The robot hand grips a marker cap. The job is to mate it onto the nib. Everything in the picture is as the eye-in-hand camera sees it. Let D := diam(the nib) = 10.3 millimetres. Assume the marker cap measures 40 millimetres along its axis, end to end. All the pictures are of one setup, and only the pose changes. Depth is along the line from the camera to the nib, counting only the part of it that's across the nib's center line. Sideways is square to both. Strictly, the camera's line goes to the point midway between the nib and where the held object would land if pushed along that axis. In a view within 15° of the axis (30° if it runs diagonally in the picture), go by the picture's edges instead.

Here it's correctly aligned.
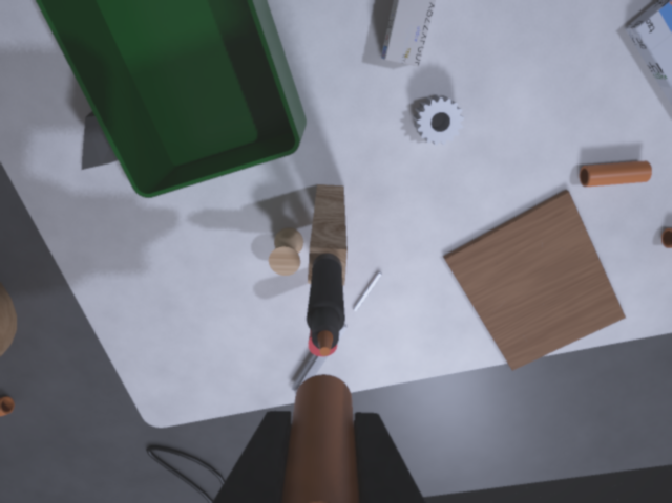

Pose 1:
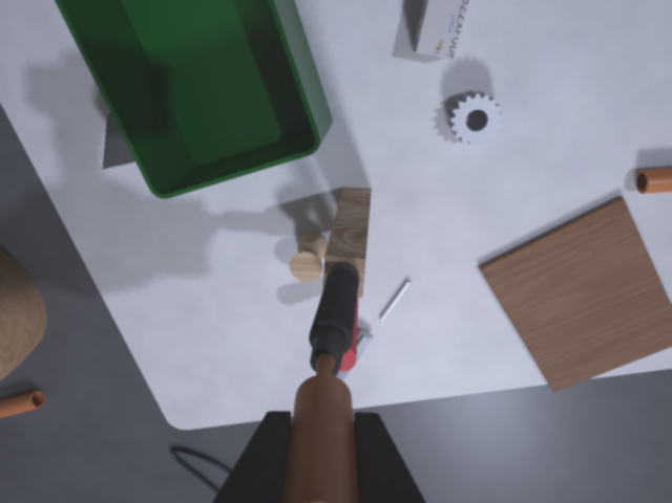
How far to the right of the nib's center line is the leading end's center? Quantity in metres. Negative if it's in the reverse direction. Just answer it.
0.0015
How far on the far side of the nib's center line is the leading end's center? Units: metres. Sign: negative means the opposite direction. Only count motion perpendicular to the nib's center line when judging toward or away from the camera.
0.0008
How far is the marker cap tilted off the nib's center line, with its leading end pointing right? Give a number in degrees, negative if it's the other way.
-5
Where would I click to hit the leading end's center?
(323, 398)
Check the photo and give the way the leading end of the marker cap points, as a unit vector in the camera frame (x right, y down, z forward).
[-0.02, -0.25, 0.97]

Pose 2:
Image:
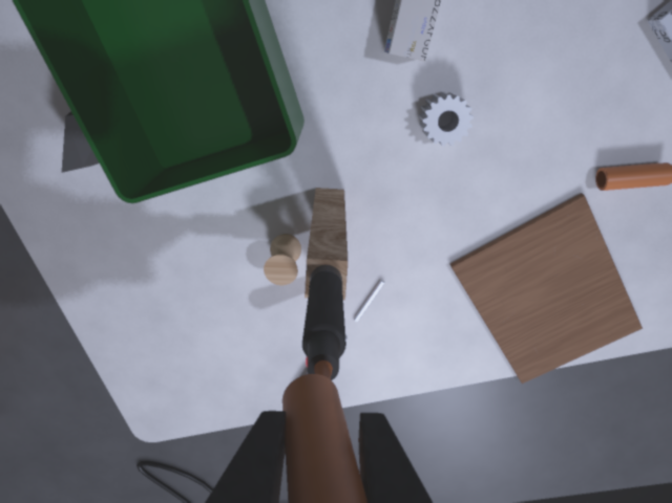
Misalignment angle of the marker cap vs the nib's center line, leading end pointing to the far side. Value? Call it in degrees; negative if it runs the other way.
-1
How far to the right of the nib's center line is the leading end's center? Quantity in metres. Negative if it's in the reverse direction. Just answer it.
-0.0030
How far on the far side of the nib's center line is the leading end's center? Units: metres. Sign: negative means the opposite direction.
0.0003
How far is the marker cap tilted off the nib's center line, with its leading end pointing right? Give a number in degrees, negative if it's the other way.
-8
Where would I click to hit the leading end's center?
(310, 398)
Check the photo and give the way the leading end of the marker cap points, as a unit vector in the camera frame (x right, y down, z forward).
[-0.16, -0.27, 0.95]

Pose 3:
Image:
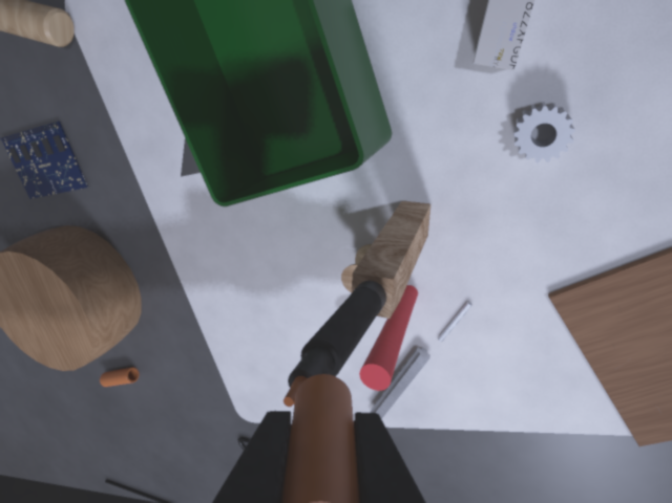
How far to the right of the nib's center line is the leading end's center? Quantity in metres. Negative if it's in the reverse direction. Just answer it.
0.0070
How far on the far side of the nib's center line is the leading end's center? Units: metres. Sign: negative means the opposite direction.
-0.0101
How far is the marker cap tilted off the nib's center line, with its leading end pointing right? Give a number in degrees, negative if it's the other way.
-17
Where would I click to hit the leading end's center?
(323, 398)
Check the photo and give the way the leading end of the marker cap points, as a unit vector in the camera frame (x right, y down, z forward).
[-0.02, -0.25, 0.97]

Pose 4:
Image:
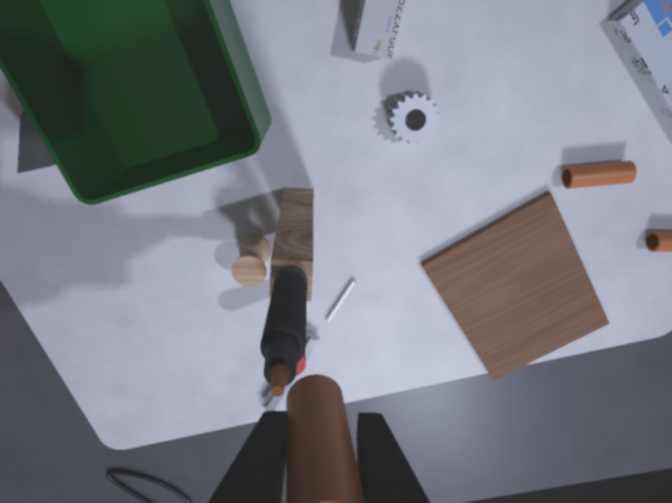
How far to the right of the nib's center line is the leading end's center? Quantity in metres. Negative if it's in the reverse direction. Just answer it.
0.0096
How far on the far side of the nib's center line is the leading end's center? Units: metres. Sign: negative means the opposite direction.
0.0003
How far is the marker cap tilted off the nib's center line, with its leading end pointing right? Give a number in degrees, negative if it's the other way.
-3
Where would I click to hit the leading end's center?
(314, 398)
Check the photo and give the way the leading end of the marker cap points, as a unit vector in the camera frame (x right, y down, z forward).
[-0.11, -0.25, 0.96]

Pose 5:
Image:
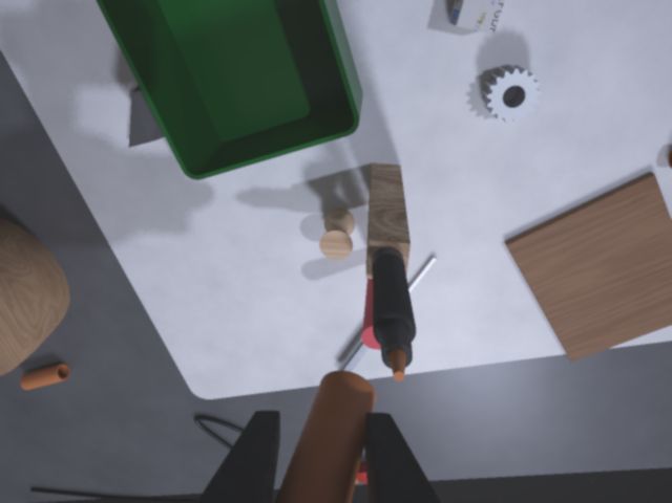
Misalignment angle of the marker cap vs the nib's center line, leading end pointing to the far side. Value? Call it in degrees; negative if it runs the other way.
-11
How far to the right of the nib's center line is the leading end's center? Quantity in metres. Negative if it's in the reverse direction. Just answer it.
-0.0135
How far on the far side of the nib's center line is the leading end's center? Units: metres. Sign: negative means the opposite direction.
-0.0038
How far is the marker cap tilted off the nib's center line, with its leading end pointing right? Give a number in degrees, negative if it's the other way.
12
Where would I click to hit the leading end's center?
(347, 390)
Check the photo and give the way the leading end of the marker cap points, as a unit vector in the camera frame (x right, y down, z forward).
[0.25, -0.50, 0.83]

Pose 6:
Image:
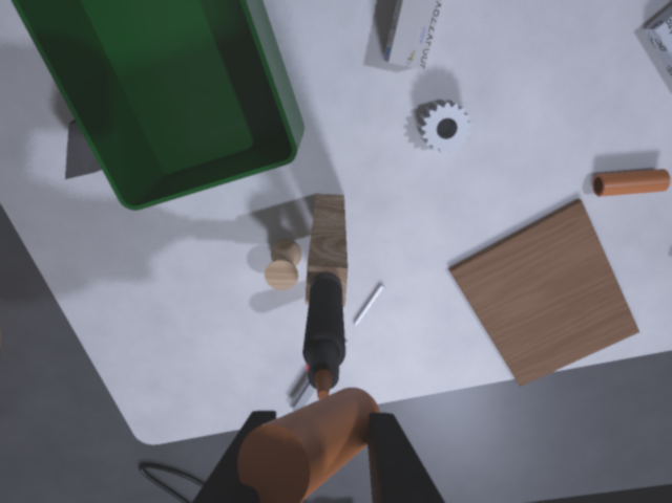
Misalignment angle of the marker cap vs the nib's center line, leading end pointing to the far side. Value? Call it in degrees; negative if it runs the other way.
23
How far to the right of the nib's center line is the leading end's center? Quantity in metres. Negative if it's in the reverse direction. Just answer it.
0.0081
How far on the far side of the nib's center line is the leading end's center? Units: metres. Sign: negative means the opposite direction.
0.0005
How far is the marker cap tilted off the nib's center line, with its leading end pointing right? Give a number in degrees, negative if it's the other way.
23
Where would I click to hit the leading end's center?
(354, 416)
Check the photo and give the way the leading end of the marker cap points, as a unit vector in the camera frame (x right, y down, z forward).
[0.38, 0.12, 0.92]

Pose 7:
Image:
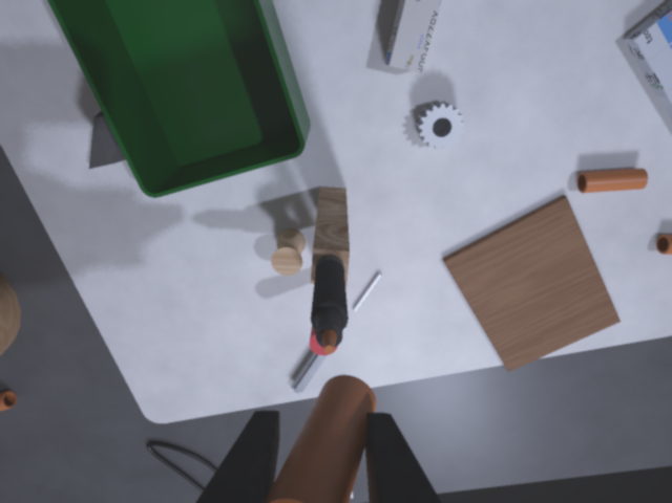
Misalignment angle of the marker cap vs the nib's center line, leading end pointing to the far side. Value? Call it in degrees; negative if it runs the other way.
0
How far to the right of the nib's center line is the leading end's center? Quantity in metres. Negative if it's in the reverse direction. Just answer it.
0.0052
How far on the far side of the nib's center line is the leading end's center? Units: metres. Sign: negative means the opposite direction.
-0.0021
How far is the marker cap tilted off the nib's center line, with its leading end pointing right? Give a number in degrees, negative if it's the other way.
15
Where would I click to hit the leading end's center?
(348, 399)
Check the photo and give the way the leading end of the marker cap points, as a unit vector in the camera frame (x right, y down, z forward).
[0.24, -0.26, 0.94]
